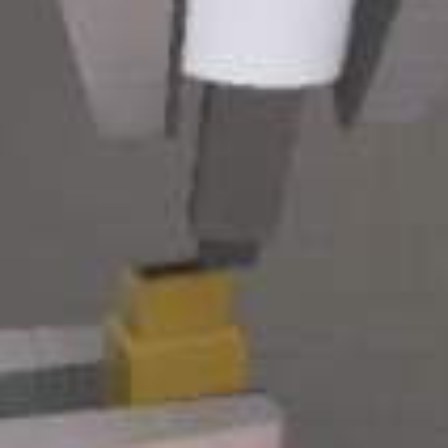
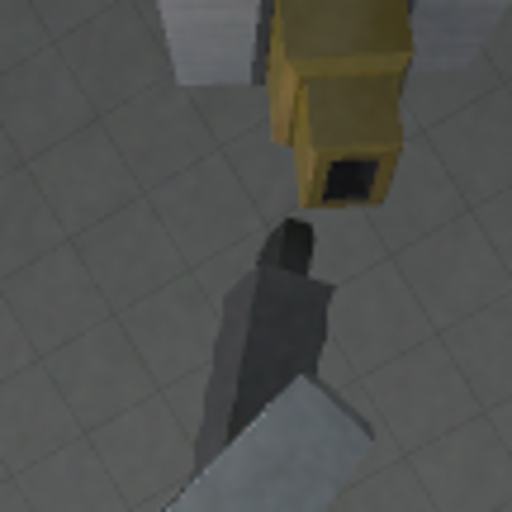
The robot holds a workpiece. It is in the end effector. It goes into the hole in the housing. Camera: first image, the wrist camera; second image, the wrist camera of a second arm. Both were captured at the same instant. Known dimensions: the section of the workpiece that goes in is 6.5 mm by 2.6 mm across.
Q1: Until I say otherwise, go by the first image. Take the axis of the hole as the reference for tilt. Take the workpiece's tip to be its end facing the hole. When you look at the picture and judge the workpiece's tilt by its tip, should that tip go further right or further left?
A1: The tip should go further right.

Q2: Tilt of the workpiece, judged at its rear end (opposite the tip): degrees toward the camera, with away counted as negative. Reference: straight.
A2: 14°

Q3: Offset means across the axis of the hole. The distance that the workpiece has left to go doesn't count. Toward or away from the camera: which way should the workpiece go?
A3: Away from the camera

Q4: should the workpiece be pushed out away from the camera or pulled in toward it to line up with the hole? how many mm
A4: pushed out away from the camera, 3 mm

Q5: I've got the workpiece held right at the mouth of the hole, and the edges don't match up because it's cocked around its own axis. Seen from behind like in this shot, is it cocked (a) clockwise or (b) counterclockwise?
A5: a

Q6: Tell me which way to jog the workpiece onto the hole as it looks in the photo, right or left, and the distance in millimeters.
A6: Left, 6 millimeters

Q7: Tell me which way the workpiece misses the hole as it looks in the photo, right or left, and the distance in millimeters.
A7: Right, 6 millimeters
